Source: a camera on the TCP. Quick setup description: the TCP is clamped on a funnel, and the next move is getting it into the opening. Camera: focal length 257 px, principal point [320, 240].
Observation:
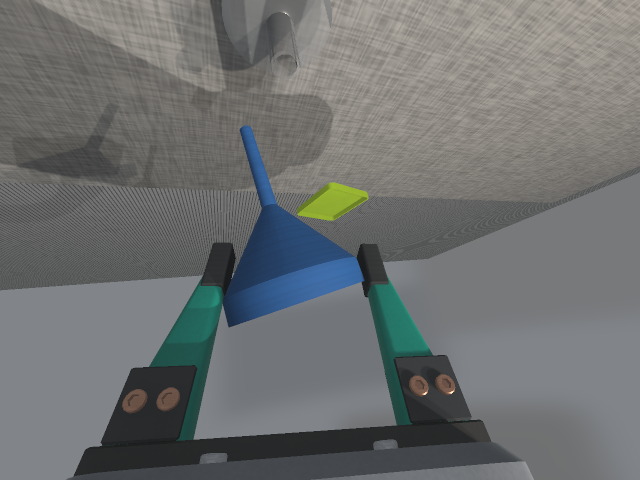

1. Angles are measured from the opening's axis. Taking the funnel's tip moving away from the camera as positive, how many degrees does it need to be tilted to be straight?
5°

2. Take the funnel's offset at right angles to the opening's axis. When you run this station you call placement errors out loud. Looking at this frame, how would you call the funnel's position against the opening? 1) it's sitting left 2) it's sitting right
1

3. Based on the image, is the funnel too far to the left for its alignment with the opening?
Yes

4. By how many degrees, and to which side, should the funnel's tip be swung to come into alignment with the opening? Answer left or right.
10 degrees, right

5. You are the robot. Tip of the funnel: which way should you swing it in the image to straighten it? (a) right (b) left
a

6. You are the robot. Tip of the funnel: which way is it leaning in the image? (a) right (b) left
b
